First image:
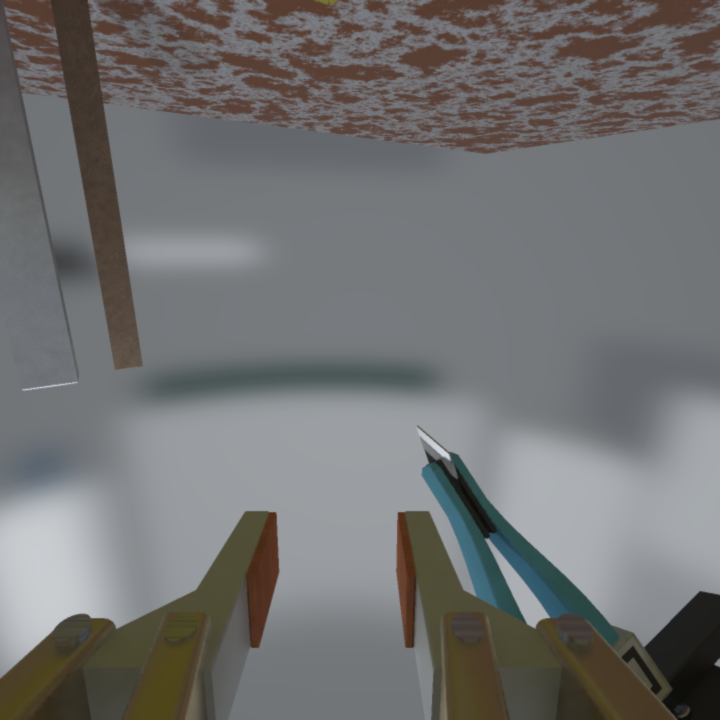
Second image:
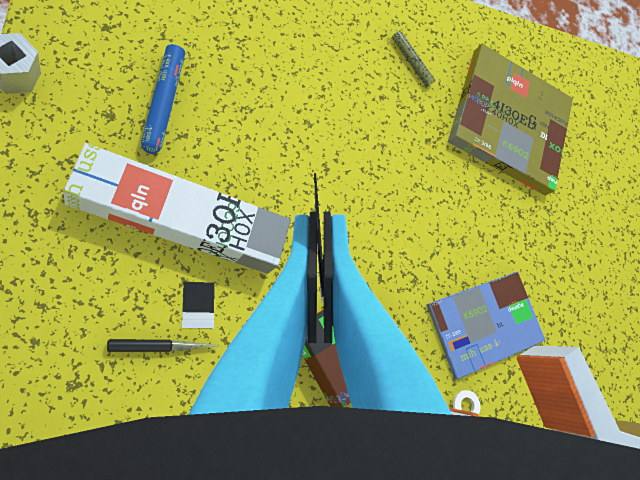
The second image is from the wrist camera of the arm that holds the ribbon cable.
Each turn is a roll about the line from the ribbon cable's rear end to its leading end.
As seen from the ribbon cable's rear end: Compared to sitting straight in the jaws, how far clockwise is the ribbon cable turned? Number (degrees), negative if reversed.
-4
